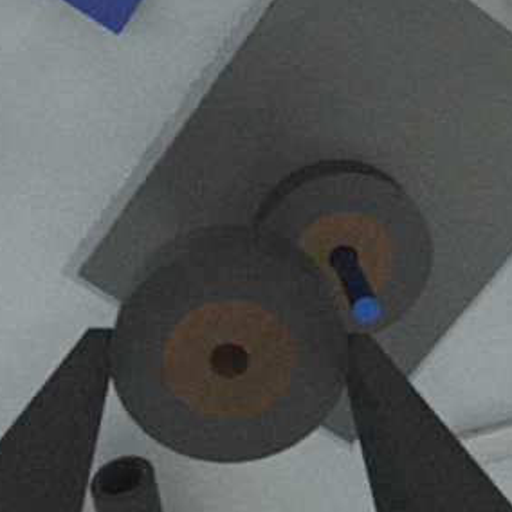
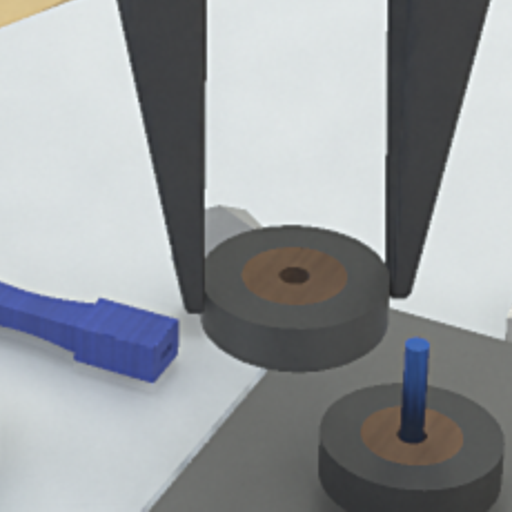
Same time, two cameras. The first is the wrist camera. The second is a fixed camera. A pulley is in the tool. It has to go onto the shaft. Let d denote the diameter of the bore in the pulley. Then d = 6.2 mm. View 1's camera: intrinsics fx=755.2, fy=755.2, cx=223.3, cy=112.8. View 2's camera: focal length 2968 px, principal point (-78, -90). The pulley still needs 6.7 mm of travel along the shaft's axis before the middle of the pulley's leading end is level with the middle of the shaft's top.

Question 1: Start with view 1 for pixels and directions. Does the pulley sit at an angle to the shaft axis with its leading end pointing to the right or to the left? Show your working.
Leading end at (228, 325)
10 mm back along its center line: (229, 358)
If it were straight, that would be at (230, 357)
The difference has a component of 1.9 px to the left
At about 6.37 px/mm, that's 1.9 / 6.37 = 0.3 mm
Its tail end leans asin(0.3 / 10) = 2° that way, so its leading end points to the right
Final answer: right
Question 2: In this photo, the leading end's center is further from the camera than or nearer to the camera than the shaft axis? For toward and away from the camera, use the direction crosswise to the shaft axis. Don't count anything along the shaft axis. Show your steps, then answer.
View 1: leading end at (228, 325), shaft at (366, 310)
View 2: leading end at (293, 320), shaft at (417, 344)
Let g be the gap along the axis, d the offset away from view 1's camera, and s the offset to the right in view 1
s ≈ -24.0 mm
In view 1 it looks -6.5 mm out along the axis: 0.51 g + 0.85 d + 0.14 s = -6.5
In view 2 it looks 2.6 mm out along the axis: 0.84 g - 0.47 d + 0.28 s = 2.6
Solving: g = 6.8 mm, d = -7.7 mm
Final answer: nearer
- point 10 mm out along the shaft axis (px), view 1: (379, 339)
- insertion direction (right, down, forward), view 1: [-0.03, -0.23, 0.97]
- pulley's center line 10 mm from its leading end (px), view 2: (294, 278)
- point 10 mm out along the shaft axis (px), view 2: (420, 302)
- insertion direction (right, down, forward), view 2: [0.02, 0.90, 0.43]
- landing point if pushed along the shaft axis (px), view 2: (292, 348)
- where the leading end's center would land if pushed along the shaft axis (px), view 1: (226, 306)
